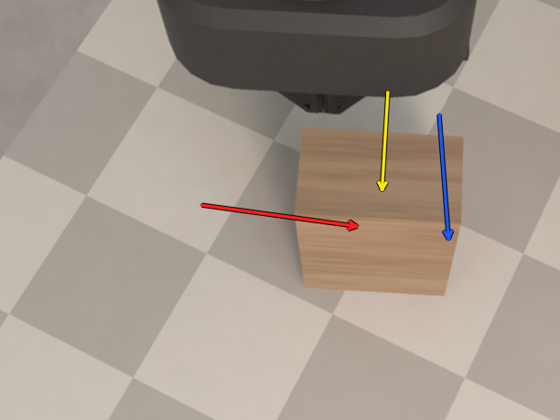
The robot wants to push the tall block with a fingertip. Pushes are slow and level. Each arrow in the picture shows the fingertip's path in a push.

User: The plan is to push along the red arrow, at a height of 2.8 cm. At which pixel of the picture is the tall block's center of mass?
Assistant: [378, 217]

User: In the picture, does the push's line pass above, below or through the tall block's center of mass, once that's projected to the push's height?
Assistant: Through it

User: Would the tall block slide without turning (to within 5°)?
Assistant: Yes.
